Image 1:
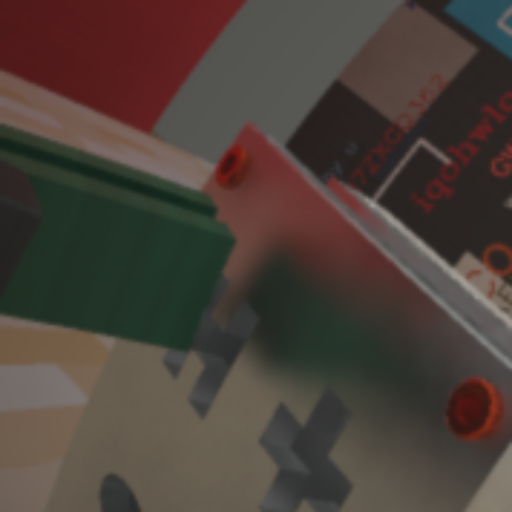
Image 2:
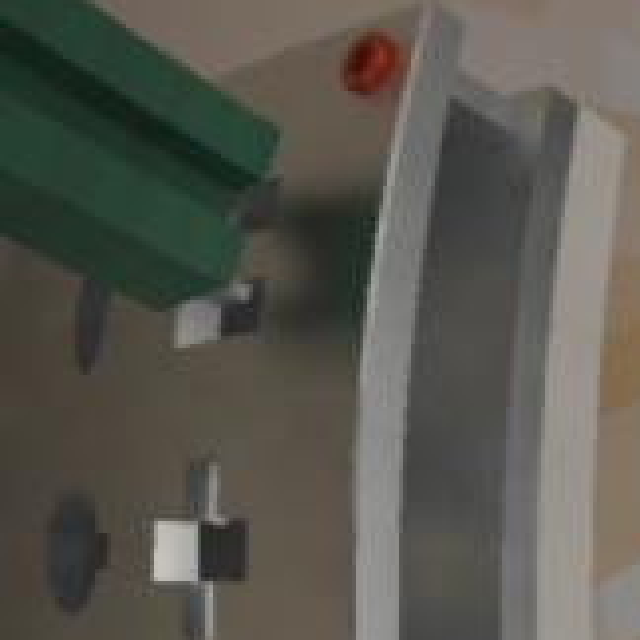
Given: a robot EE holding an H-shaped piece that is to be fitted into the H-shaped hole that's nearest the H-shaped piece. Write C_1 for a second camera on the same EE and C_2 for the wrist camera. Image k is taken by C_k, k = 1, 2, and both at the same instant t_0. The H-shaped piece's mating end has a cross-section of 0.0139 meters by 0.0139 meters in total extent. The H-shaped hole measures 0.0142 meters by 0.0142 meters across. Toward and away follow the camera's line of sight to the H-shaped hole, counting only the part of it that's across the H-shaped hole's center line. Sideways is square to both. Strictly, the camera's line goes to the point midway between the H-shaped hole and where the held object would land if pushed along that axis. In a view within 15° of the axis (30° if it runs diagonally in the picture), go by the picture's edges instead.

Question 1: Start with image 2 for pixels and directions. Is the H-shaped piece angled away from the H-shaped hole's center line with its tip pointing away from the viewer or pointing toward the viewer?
Toward
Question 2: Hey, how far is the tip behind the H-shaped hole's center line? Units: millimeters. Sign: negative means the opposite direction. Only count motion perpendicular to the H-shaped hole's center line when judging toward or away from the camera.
-6.7
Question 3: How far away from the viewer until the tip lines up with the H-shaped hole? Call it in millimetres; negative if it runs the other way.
6.7
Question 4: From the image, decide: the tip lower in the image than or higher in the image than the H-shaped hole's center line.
Higher
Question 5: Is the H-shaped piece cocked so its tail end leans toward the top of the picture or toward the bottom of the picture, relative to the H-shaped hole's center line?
Up
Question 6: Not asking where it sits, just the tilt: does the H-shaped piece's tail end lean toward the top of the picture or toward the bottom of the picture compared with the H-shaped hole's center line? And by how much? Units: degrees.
Up, 7°
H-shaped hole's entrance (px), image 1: (207, 340)
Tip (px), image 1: (199, 271)
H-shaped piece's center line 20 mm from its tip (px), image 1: (53, 230)
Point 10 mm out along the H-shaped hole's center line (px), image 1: (148, 321)
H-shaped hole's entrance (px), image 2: (225, 262)
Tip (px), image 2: (220, 224)
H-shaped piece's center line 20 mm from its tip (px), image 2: (41, 122)
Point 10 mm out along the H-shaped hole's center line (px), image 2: (146, 235)
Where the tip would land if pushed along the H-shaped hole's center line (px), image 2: (271, 243)
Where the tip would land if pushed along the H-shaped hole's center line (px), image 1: (235, 286)
